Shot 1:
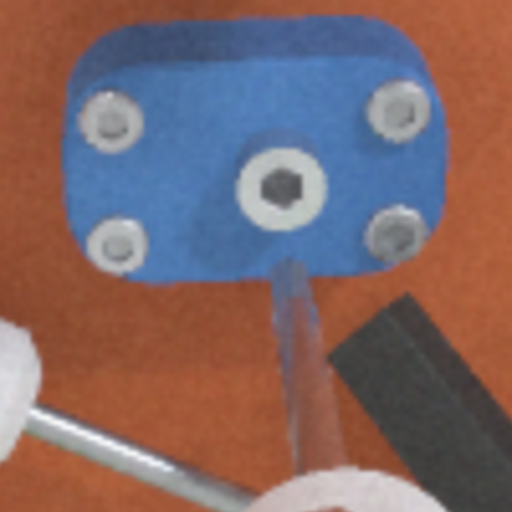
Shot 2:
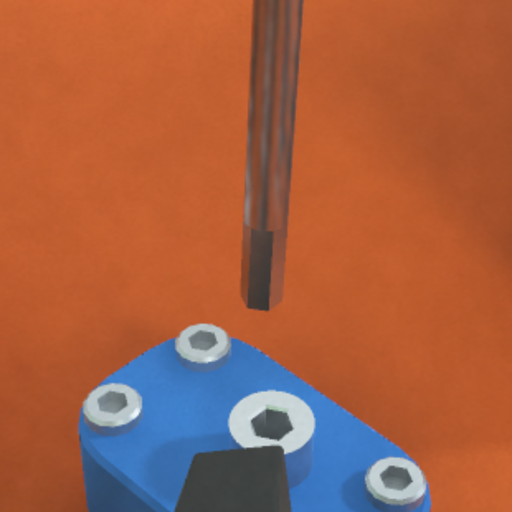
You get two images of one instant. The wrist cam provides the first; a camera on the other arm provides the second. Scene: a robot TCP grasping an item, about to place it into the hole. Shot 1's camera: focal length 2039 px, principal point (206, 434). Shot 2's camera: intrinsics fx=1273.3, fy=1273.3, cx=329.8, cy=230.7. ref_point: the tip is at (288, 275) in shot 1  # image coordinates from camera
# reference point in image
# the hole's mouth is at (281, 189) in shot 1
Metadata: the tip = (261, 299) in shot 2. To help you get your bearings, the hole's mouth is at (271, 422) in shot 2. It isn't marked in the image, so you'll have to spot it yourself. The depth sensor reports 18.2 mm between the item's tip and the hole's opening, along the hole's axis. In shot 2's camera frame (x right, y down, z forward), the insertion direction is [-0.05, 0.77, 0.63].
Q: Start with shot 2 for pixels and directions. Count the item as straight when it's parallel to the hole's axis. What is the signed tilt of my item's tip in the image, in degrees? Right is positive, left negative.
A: -2°
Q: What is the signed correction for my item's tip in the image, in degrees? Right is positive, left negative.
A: 2°
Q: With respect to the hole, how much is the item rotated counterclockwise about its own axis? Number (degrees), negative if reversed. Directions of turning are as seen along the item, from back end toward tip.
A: 4
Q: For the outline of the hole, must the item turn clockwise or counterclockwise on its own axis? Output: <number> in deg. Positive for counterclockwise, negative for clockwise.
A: -4
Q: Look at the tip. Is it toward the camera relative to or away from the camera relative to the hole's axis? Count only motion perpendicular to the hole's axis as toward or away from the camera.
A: Toward
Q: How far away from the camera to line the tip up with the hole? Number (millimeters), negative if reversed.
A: 1
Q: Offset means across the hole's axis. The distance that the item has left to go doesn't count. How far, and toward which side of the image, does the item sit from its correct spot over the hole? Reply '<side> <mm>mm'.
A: left 1mm
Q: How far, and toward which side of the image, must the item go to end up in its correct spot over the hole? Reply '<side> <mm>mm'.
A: right 1mm
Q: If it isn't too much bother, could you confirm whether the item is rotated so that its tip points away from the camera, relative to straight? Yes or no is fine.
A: No
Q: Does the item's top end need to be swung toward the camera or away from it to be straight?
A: The top end needs to be swung toward the camera.
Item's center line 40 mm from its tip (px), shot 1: (321, 468)
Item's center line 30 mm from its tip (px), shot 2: (276, 25)
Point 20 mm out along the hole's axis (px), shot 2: (275, 282)
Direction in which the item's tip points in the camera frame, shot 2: [-0.08, 0.79, 0.61]
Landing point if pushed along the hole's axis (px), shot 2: (258, 426)
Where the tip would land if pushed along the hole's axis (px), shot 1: (276, 202)
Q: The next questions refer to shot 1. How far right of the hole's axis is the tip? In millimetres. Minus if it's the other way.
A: -1
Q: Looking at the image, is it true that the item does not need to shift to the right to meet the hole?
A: No
